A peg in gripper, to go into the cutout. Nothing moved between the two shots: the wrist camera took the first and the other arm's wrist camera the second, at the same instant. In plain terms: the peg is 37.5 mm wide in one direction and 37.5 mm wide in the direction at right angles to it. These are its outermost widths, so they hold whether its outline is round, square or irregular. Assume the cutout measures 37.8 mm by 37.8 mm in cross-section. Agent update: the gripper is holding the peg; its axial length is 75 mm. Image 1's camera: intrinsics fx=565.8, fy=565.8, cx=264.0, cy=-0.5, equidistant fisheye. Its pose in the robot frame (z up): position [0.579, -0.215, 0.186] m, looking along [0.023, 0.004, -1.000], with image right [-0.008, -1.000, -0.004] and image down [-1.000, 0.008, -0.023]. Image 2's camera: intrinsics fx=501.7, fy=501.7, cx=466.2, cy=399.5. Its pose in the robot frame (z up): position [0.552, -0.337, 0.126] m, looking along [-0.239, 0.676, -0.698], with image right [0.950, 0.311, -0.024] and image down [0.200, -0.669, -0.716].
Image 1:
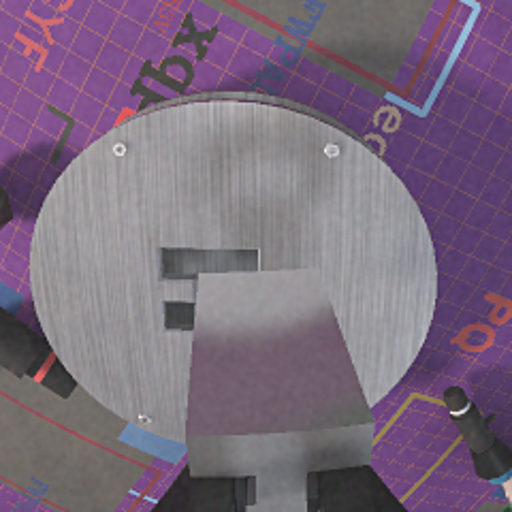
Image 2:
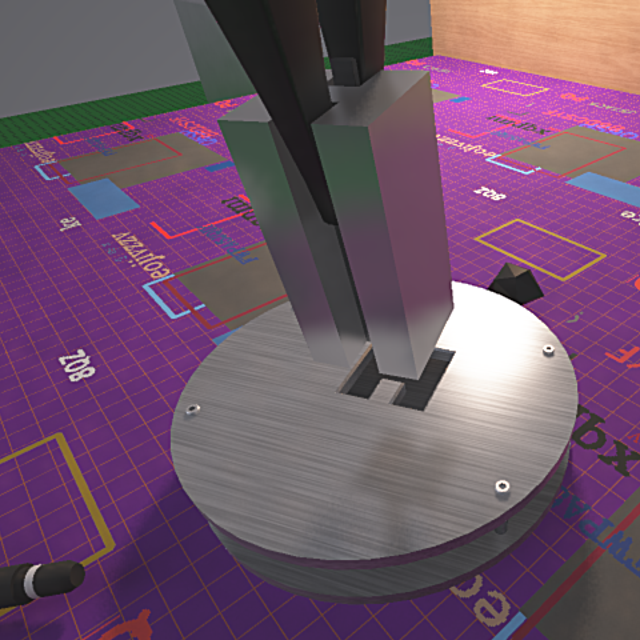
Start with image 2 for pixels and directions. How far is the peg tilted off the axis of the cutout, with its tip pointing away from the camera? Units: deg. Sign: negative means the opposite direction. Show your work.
If it were straight, the peg would be seen about 54° from end-on
It's seen about 51° from end-on
Its back end leans 54 - 51 = 3° toward the camera, so its tip points away from the camera
Final answer: 3
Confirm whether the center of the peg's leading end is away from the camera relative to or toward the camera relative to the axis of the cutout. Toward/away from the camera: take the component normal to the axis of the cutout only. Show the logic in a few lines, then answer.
Image 2: tip at (387, 333), cutout at (398, 370)
Image 1: tip at (260, 320), cutout at (209, 293)
Let g be the gap along the axis, d the offset away from image 2's camera, and s the offset to the right in image 2
s ≈ -1.9 mm
In image 2 it looks 13.3 mm out along the axis: 0.76 g + 0.65 d = 13.3
In image 1 it looks 17.8 mm across the axis (right is positive): -0.75 d - 0.67 s = 17.8
Solving: g = 36.3 mm, d = -22.0 mm
Final answer: toward
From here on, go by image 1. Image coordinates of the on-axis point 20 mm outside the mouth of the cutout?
(204, 318)
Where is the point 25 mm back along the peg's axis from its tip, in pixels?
(265, 364)
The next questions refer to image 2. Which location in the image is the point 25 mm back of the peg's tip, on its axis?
(372, 272)
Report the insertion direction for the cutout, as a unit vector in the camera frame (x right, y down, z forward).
[0.02, 0.72, 0.70]
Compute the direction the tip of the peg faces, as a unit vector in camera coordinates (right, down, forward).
[0.07, 0.67, 0.74]
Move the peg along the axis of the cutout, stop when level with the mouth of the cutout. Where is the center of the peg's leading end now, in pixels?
(399, 406)
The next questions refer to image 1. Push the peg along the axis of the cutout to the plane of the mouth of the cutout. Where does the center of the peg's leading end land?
(261, 273)
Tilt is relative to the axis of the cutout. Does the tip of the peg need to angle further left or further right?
Further right
